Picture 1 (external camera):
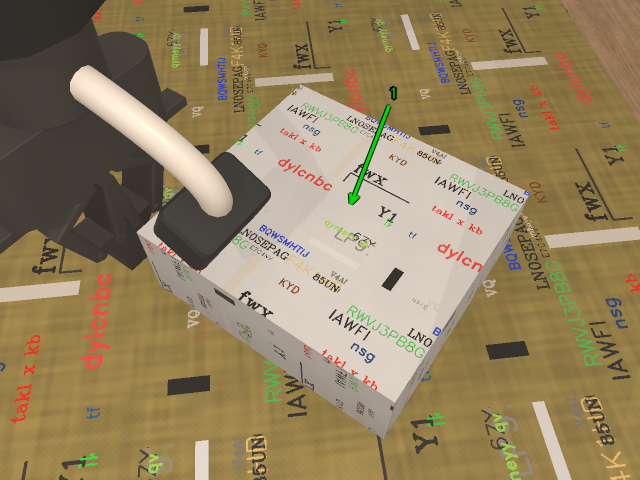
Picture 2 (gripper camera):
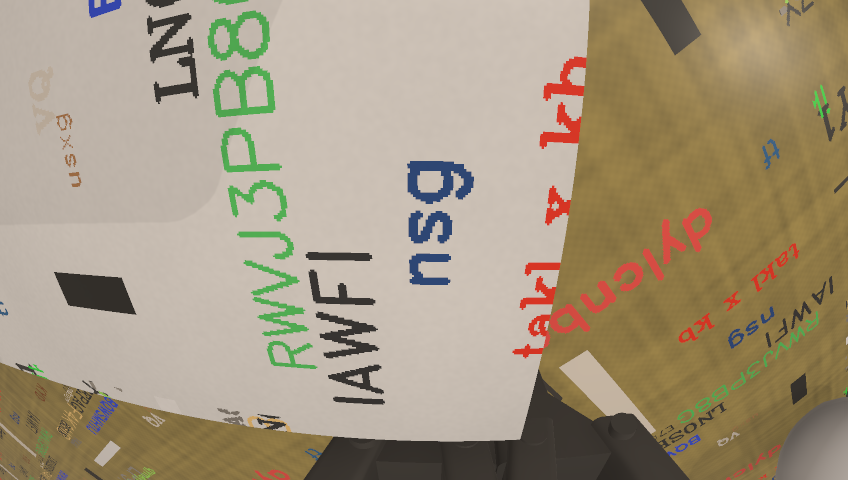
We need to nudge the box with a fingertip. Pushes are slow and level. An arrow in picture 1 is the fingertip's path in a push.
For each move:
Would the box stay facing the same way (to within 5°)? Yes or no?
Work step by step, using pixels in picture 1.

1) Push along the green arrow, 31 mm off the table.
Center of mass: (337, 240)
Path: (388, 106) to (351, 203)
Looking along the push, its line passes 1 mm left of the center of mass.
That leaves almost no lever to turn it.
Answer: Yes
